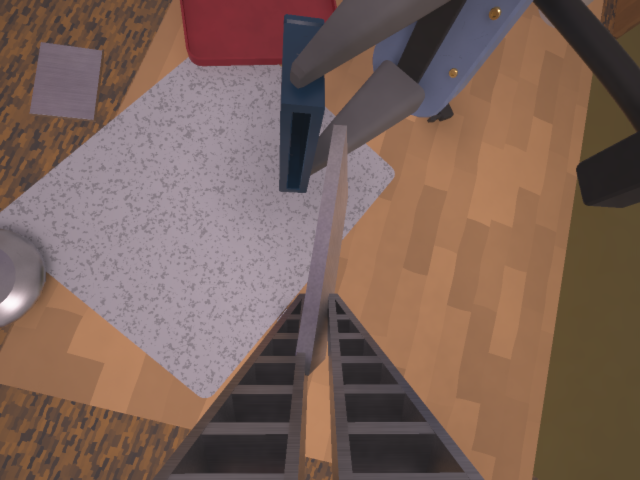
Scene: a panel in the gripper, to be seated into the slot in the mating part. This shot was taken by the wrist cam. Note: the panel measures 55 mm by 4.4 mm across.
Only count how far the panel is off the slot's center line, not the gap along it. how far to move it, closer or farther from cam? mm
closer, 3 mm
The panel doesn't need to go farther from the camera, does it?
No, it doesn't.
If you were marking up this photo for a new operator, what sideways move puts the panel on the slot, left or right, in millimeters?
Left, 19 mm
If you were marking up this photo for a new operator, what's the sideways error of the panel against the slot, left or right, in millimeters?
Right, 19 mm
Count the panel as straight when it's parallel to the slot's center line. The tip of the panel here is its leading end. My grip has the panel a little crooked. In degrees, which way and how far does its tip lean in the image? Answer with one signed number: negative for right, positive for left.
-9°
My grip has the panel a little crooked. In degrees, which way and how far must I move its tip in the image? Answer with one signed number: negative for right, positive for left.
9°
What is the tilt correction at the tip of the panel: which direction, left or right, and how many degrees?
Left, 9°
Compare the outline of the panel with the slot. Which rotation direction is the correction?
Clockwise
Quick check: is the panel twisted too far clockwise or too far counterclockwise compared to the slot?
counterclockwise
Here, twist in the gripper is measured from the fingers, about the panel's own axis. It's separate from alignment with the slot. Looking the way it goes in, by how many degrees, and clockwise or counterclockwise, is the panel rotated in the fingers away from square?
It's rotated 6° counterclockwise away from square.
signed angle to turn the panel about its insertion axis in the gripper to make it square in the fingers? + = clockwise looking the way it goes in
+6°
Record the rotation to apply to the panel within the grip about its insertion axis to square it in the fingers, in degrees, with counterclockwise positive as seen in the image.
-6°
